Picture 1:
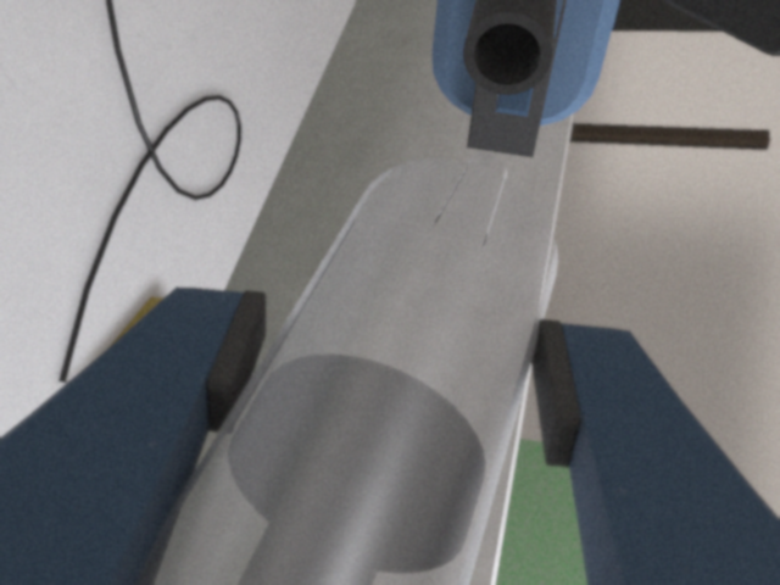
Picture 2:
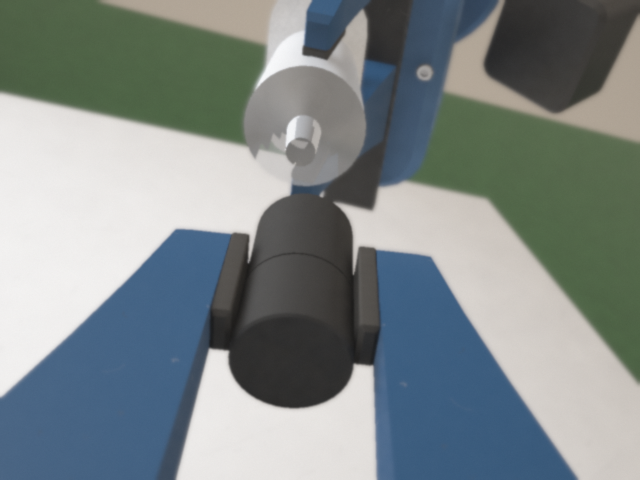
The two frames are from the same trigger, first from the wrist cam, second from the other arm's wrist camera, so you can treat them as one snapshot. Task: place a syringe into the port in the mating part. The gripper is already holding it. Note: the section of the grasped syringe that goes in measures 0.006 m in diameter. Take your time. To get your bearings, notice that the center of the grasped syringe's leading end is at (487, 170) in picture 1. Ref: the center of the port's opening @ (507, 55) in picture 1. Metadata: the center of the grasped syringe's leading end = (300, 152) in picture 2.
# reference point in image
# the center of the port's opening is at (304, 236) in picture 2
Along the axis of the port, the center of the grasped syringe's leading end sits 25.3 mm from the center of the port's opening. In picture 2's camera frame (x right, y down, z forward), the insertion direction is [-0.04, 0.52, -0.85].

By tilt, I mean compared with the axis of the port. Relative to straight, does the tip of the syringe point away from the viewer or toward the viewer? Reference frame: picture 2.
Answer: toward
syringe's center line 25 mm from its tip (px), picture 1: (426, 308)
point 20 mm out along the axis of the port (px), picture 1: (493, 131)
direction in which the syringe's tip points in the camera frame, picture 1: [0.32, -0.64, 0.70]
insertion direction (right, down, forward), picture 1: [0.18, -0.67, 0.72]
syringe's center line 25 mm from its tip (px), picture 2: (306, 115)
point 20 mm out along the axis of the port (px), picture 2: (312, 168)
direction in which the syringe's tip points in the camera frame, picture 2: [-0.02, 0.40, -0.92]
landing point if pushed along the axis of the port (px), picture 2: (288, 234)
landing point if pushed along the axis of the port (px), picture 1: (504, 69)
